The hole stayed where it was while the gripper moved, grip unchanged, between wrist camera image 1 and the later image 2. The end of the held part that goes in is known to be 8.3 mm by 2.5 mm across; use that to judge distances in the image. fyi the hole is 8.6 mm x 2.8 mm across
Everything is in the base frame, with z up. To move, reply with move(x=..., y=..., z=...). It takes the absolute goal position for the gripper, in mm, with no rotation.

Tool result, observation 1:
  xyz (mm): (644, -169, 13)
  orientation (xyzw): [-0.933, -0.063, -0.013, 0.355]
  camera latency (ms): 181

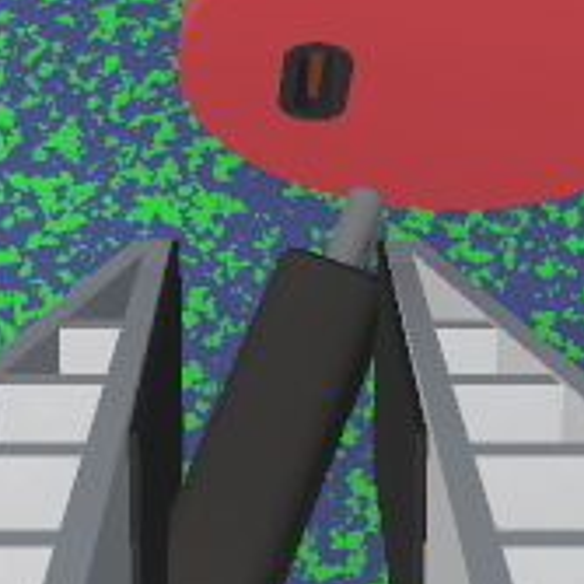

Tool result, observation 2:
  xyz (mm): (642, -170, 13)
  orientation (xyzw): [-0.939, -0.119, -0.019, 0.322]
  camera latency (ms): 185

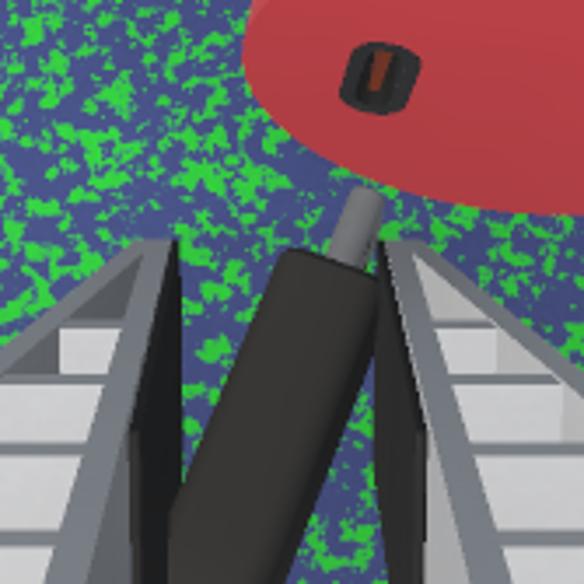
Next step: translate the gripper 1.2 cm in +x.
move(x=654, y=-170, z=13)

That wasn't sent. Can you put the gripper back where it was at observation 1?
move(x=644, y=-169, z=13)
